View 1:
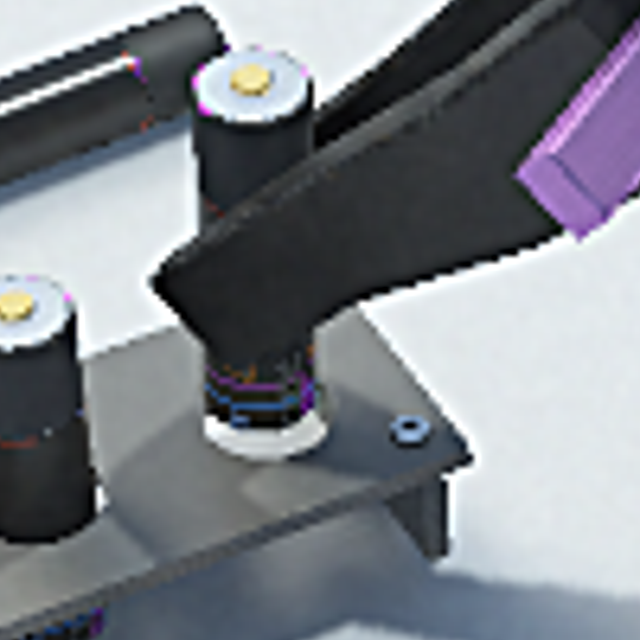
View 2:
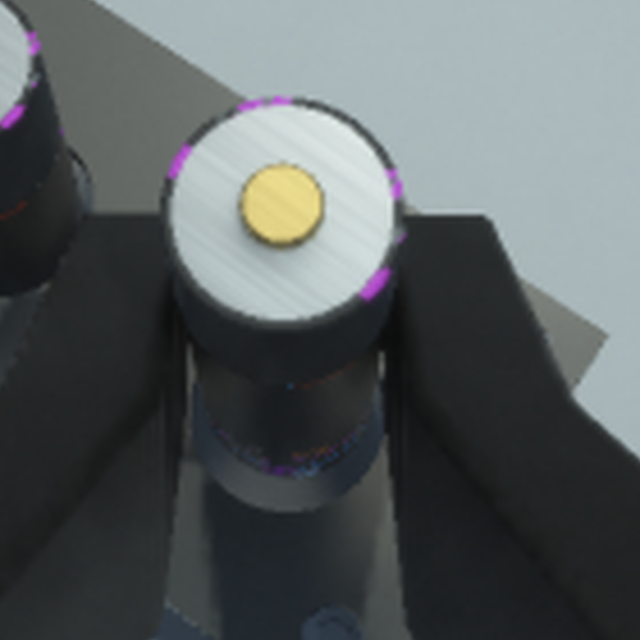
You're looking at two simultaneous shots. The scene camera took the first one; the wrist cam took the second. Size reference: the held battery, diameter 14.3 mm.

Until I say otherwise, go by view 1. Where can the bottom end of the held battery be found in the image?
[260, 395]

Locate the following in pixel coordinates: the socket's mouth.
[268, 412]

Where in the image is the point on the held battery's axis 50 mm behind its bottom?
[251, 85]

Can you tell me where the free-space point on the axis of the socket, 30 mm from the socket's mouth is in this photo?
[252, 226]

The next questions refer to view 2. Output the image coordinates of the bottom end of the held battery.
[288, 390]

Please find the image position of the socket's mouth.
[287, 410]

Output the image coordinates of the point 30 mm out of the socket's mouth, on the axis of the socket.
[288, 299]

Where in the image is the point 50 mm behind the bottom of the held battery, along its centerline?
[282, 209]

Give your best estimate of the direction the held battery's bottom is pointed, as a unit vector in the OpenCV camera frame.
[0.03, 0.43, 0.90]

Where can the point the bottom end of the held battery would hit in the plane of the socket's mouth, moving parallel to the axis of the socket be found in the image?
[288, 397]

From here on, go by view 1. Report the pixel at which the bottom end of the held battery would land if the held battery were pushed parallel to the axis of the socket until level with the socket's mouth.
[261, 409]

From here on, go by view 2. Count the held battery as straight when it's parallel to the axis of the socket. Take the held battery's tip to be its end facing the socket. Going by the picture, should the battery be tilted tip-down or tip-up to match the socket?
tip-down

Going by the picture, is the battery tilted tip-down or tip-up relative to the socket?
tip-up

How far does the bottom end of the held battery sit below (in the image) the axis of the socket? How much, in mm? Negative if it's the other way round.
-1

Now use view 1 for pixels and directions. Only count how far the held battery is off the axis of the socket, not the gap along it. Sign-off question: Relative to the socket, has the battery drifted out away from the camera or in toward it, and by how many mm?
Out away from the camera, 1 mm

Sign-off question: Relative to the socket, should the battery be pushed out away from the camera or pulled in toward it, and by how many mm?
In toward the camera, 1 mm

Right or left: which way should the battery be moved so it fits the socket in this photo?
right

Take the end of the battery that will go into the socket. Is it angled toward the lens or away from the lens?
Away from the lens

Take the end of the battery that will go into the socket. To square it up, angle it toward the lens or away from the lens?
Toward the lens
